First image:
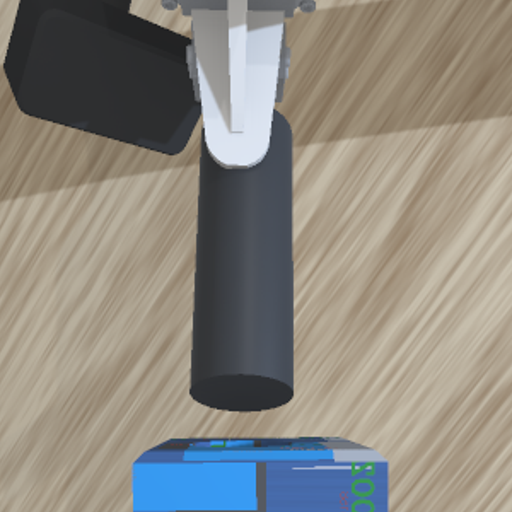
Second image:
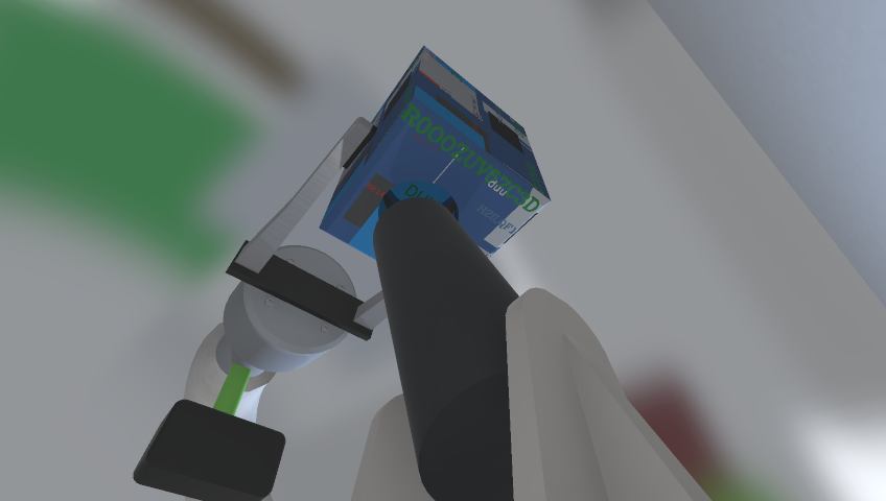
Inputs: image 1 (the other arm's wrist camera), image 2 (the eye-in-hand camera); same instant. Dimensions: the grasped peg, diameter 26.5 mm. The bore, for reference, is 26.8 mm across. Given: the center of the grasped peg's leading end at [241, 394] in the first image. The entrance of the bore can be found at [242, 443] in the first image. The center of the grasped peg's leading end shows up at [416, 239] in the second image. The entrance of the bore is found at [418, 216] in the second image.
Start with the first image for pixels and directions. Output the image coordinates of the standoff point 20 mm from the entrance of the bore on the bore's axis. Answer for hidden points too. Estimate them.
[241, 365]
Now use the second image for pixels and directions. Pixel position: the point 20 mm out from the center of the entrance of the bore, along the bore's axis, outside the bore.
[414, 254]
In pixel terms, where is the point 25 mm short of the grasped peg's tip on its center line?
[432, 273]
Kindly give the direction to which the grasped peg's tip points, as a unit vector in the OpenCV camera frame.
[-0.22, -0.38, 0.90]
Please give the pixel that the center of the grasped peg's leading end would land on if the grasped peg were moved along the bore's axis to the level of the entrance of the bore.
[418, 216]
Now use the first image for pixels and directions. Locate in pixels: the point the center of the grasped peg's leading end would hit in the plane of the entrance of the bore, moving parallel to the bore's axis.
[242, 443]
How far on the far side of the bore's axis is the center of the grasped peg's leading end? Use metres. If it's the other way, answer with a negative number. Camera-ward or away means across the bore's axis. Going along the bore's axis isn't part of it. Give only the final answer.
0.000
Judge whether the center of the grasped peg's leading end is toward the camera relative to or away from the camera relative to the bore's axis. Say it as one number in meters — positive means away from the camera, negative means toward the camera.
0.000
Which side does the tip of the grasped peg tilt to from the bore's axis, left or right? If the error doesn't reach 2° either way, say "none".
none
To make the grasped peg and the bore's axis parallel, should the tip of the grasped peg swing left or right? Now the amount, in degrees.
1° right
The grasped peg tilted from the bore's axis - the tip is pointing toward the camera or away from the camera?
toward
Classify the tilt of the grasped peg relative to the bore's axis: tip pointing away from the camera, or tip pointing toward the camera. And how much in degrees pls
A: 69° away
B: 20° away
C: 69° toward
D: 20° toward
D
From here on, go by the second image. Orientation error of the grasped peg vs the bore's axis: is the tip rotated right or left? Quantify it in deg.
12° left
